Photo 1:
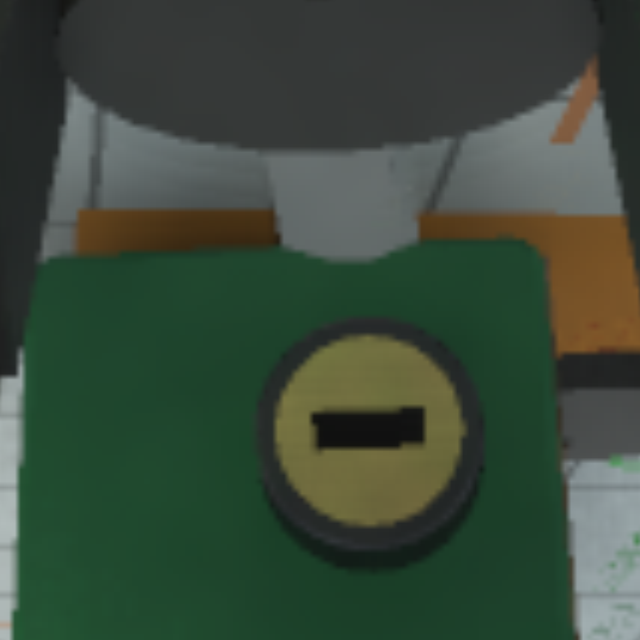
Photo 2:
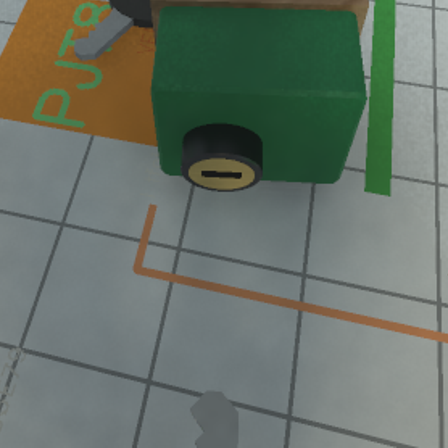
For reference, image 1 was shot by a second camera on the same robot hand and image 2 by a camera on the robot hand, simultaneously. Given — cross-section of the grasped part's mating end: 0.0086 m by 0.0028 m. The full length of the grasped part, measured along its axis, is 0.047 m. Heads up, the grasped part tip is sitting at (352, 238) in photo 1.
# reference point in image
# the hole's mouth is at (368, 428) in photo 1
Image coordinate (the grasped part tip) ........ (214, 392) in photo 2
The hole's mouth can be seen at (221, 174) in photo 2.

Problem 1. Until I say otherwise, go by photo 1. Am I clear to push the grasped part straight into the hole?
Yes. It's lined up and straight, so slide it straight in.
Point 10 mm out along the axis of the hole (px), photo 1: (365, 391)
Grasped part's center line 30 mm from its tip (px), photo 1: (331, 41)
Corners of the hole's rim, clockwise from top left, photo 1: (312, 411), (424, 407), (426, 446), (313, 450)
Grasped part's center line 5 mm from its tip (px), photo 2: (213, 424)
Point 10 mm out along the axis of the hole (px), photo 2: (219, 217)
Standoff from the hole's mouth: 43.1 mm
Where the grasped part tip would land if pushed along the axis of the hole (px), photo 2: (221, 174)
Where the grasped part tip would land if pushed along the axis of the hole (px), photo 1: (368, 428)
